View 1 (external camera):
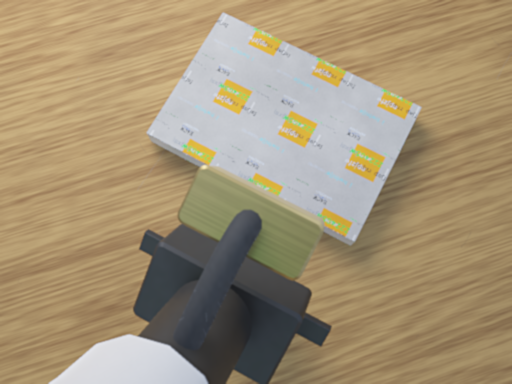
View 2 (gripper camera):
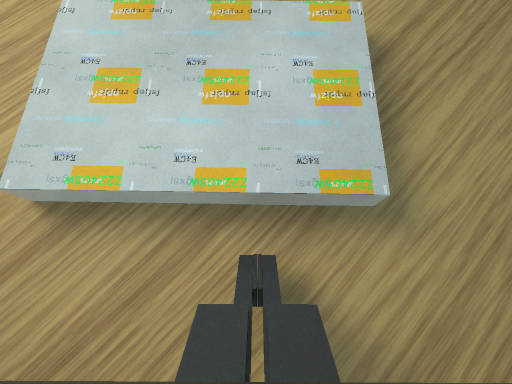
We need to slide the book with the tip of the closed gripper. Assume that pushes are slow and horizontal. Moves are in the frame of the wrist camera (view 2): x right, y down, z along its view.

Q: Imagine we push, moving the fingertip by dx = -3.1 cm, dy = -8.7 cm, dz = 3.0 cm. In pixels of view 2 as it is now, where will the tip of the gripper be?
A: (203, 96)

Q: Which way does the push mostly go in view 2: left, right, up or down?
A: up

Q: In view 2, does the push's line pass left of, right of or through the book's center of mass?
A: Through it

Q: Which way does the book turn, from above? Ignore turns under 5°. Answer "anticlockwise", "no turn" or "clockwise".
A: no turn

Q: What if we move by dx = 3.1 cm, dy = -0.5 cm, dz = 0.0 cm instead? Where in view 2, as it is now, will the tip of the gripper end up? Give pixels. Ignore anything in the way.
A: (325, 250)

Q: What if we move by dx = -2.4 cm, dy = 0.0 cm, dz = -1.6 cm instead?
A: (197, 272)
